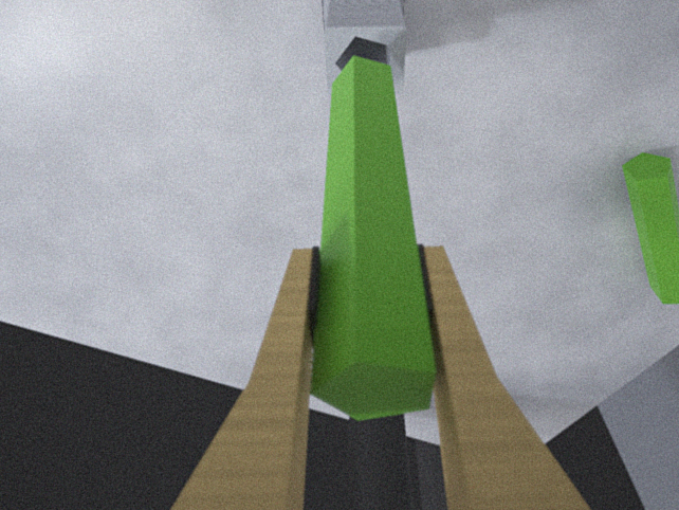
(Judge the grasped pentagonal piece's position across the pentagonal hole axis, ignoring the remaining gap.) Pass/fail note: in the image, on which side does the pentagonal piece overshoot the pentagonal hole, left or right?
Left
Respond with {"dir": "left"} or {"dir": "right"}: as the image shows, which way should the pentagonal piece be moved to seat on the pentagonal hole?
{"dir": "right"}
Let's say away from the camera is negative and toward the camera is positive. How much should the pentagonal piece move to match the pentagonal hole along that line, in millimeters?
-1.4 mm
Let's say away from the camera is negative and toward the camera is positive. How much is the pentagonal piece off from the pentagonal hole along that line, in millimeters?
+1.4 mm
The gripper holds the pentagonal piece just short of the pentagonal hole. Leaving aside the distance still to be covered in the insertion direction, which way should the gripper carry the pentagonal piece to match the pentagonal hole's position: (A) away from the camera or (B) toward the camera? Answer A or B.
A
